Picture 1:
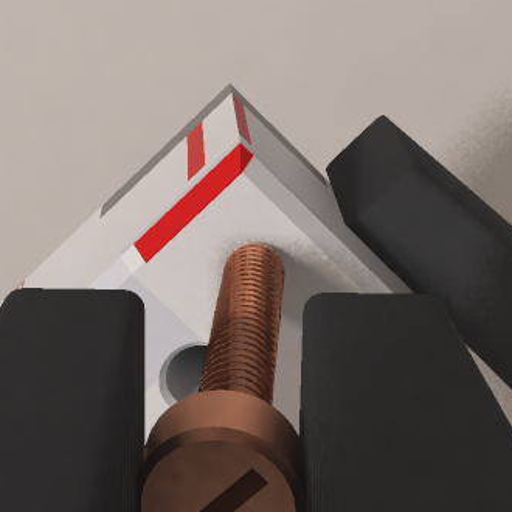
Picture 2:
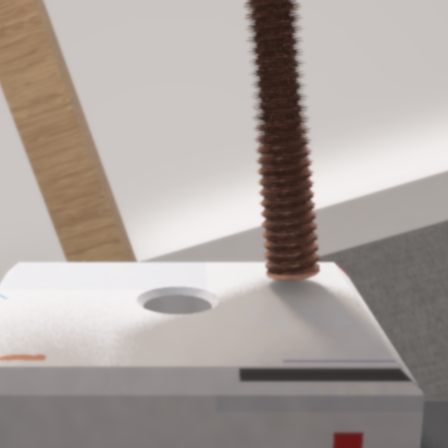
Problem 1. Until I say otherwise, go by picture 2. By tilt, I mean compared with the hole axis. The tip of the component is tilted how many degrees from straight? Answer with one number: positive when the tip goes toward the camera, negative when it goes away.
+4°
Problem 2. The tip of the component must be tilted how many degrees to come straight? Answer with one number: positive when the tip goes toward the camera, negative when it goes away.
-4°
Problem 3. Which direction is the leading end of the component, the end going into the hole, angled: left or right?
right
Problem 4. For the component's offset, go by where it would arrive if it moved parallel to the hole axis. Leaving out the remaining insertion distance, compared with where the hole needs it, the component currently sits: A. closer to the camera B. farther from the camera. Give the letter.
B
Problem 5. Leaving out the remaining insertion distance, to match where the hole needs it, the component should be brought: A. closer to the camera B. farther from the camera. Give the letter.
A
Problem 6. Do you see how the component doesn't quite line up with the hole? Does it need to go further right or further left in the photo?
It needs to go further left.
